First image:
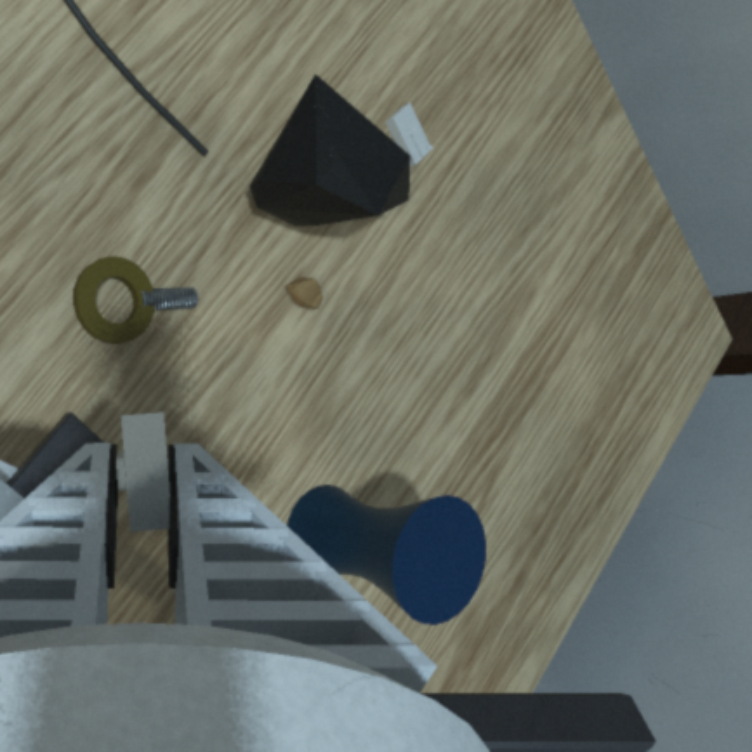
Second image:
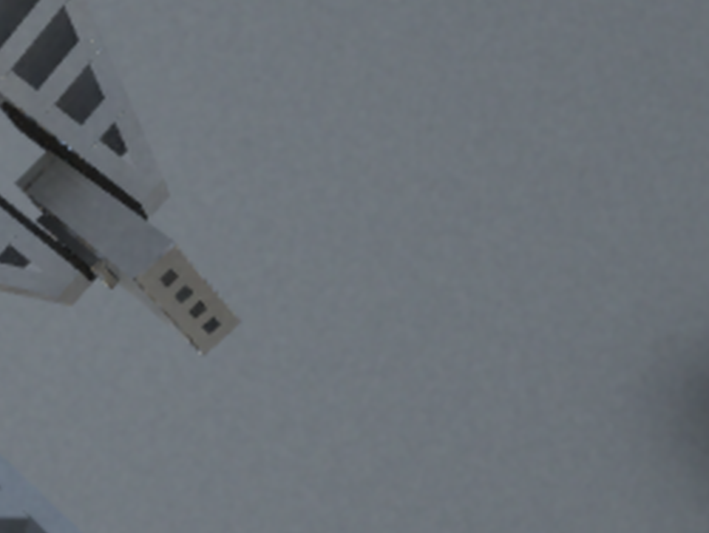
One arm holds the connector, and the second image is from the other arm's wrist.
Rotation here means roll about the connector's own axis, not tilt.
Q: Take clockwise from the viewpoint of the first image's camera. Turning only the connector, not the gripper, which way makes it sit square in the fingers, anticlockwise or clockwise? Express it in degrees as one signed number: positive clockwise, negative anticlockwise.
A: 4.8
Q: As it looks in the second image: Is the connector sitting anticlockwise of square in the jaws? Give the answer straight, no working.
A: no
